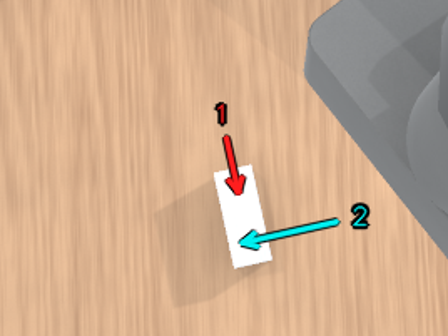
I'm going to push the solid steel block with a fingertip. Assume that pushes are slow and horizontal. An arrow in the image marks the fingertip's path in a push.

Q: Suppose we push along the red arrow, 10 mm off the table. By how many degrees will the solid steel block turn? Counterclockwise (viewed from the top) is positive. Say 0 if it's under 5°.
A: 0
